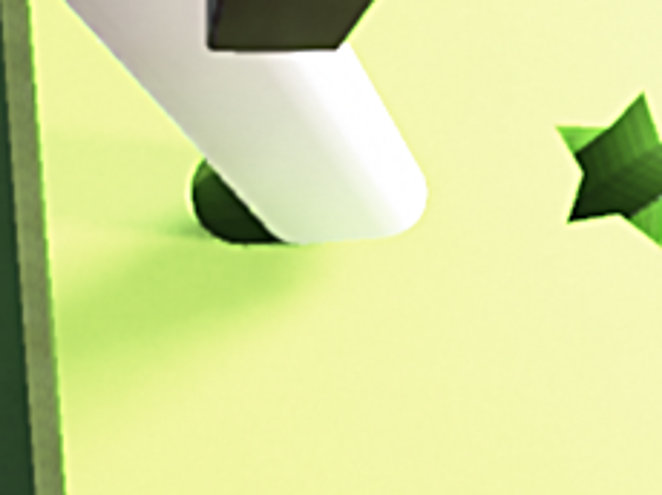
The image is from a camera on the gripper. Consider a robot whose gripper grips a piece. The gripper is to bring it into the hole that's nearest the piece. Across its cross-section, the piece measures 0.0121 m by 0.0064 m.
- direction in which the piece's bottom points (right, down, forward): [0.28, 0.22, 0.93]
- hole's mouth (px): (280, 190)
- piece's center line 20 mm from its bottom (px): (279, 112)
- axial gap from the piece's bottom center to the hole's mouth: 2 mm
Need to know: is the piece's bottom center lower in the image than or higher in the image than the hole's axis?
lower
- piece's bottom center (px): (342, 198)
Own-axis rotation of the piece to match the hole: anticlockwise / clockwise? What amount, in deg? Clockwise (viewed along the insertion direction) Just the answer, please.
anticlockwise, 4°
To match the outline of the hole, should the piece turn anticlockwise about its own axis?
yes
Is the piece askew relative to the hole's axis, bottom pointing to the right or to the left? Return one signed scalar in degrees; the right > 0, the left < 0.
22
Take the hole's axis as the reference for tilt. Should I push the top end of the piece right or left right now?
Right
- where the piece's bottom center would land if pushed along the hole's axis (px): (335, 205)
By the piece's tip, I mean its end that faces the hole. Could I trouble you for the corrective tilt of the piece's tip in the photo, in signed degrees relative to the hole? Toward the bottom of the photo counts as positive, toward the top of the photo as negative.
-4°
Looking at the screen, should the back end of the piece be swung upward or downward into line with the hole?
downward
